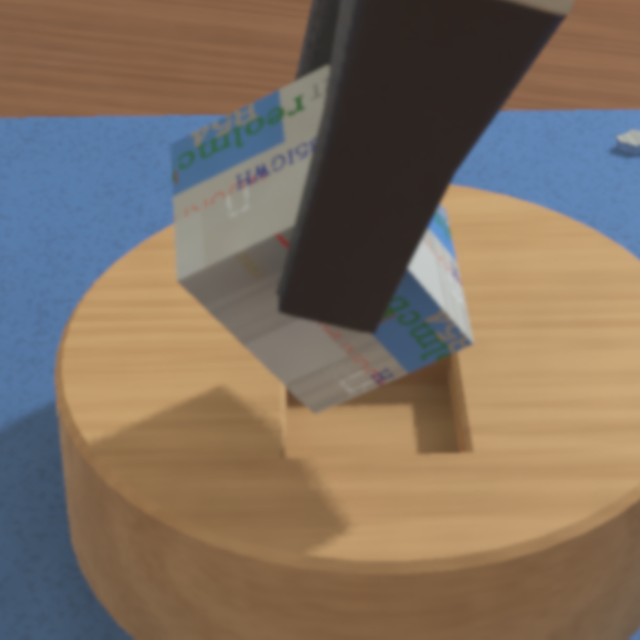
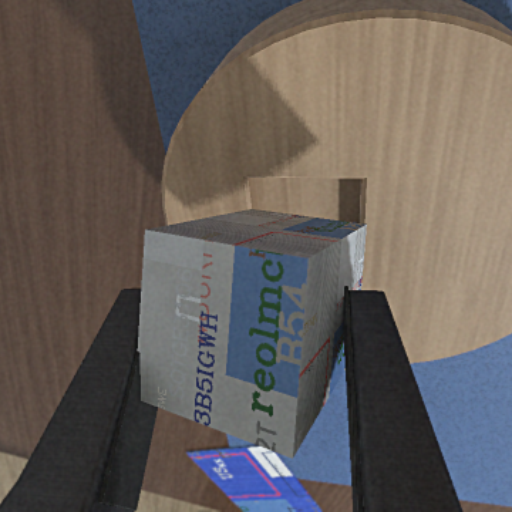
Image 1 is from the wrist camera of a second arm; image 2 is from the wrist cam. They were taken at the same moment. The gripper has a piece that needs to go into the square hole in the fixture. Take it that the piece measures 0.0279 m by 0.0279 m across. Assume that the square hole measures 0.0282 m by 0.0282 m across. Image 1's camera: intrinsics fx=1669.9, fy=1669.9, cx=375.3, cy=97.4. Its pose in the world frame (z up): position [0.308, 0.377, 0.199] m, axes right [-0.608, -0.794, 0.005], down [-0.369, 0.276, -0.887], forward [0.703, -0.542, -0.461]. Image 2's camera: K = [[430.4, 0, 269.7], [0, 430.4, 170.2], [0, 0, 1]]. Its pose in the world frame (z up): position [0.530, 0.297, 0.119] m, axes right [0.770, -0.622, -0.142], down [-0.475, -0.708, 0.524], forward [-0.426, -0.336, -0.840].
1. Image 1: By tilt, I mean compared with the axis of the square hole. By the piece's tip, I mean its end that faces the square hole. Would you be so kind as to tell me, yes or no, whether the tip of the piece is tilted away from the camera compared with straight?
Yes
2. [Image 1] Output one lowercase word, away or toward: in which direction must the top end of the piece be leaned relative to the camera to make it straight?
away
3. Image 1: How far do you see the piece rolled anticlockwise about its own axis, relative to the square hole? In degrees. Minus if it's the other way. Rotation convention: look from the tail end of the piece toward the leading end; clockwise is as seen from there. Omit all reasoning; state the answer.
0.0
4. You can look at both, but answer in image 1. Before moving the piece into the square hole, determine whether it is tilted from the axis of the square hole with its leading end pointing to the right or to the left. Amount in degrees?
right, 28.9 degrees
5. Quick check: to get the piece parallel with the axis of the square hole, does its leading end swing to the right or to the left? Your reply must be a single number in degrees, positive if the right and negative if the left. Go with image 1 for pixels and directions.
-28.9
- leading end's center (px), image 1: (382, 310)
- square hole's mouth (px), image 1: (372, 395)
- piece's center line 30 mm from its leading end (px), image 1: (284, 203)
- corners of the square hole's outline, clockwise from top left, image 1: (285, 346), (450, 342), (466, 448), (286, 454)
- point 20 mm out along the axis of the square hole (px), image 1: (372, 293)
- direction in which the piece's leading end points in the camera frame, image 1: [0.48, 0.61, 0.63]
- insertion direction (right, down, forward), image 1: [-0.01, 0.89, 0.46]
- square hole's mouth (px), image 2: (305, 225)
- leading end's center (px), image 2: (301, 276)
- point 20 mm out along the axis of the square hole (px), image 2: (299, 282)
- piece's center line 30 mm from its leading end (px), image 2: (239, 317)
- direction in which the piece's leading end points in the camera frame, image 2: [0.41, -0.01, 0.91]
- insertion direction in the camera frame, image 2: [0.14, -0.52, 0.84]
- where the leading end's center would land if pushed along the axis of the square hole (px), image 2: (306, 230)
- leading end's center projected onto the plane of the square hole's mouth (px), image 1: (381, 394)
